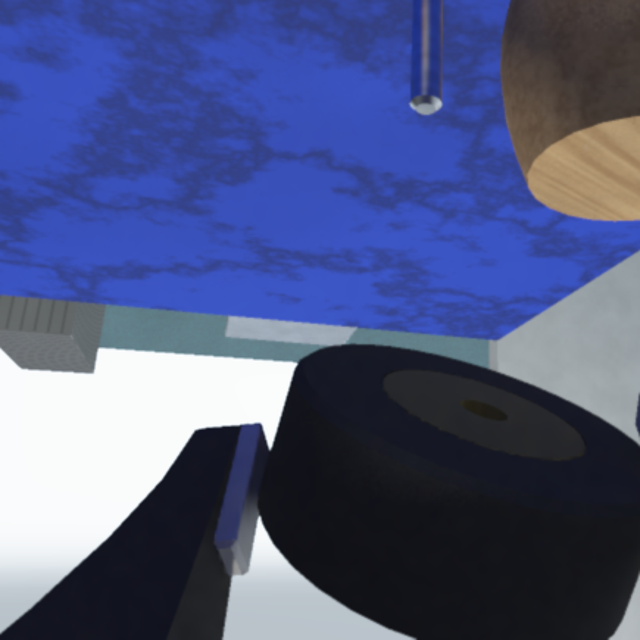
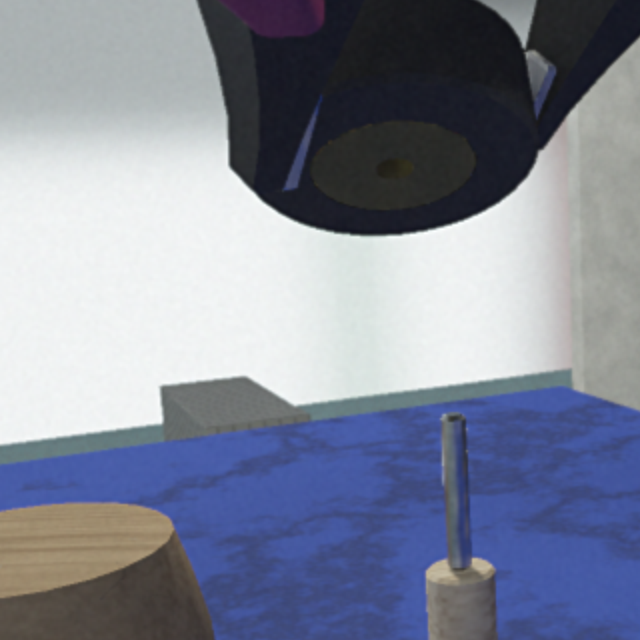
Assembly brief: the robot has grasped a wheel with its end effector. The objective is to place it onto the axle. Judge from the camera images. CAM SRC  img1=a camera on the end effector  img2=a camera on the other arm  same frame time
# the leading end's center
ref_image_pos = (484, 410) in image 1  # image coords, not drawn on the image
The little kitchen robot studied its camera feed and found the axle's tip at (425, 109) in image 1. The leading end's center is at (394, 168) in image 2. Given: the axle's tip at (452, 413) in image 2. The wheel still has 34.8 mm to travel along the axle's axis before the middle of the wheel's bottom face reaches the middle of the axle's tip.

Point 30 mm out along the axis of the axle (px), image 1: (420, 360)
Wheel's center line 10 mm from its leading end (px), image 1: (455, 497)
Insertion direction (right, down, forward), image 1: [0.00, -0.95, 0.32]
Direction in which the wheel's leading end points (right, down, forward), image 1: [0.30, -0.95, -0.13]
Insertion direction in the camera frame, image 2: [0.03, 0.98, 0.21]
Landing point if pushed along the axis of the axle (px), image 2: (408, 420)
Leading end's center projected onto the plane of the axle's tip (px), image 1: (481, 119)
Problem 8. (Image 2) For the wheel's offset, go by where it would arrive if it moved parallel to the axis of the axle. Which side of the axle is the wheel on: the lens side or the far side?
the lens side
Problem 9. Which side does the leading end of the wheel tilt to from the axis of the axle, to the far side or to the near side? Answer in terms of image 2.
Near side
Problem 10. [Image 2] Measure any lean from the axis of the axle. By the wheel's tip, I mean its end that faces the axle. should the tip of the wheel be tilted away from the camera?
yes
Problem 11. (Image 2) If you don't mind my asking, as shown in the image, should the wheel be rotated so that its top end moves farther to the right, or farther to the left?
Its top end should move 4° farther to the right.
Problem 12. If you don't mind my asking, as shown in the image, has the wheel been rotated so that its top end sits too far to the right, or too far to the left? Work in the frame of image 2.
Its top end sits 4° too far to the left.
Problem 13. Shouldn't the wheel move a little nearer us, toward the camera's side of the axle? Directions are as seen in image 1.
Yes
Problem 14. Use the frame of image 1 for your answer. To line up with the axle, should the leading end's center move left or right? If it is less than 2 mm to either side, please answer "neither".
Left
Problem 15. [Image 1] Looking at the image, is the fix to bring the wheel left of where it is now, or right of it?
The fix is to bring it left.
